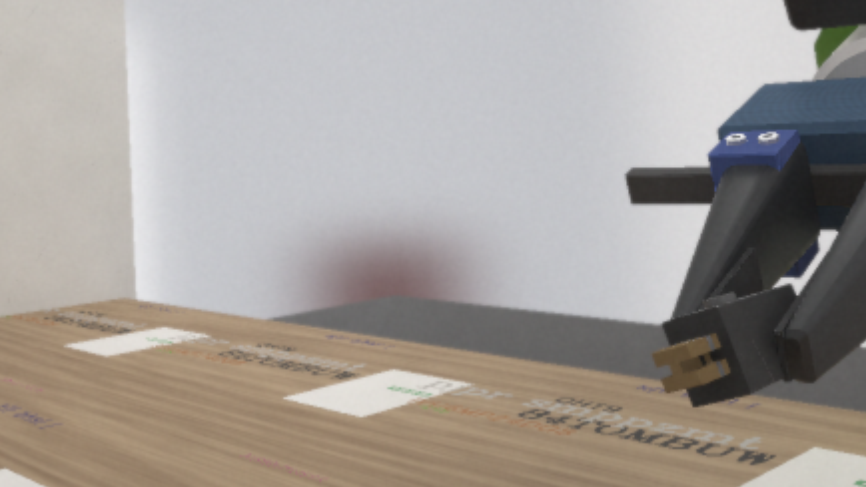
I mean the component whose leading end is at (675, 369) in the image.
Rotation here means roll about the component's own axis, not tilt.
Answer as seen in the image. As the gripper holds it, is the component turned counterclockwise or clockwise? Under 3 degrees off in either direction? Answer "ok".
Counterclockwise

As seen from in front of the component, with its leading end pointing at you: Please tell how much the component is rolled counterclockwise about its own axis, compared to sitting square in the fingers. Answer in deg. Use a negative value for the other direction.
20

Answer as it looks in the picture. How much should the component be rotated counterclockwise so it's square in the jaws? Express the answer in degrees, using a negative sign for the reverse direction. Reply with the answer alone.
-20

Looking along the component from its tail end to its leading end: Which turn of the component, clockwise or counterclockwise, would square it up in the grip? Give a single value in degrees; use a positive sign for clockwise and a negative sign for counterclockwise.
-20
